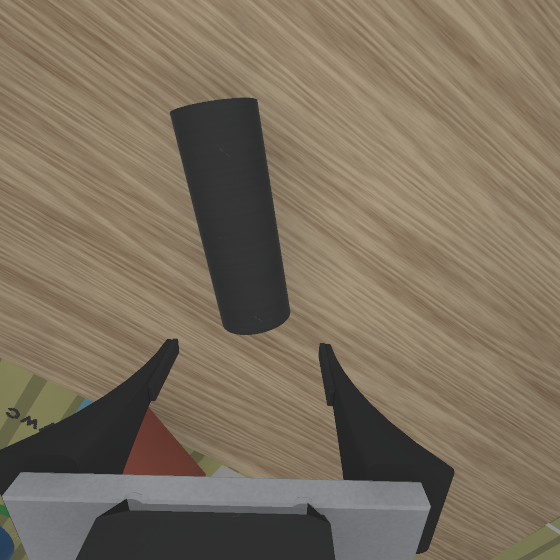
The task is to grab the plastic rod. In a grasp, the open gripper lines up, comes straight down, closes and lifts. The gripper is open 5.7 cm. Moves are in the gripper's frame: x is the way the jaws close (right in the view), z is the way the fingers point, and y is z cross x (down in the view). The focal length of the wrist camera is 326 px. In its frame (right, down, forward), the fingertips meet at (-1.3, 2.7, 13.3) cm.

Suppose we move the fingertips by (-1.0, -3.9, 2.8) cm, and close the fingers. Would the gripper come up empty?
Yes

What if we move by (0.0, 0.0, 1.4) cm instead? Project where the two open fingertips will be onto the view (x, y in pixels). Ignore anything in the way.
(188, 327) and (315, 331)
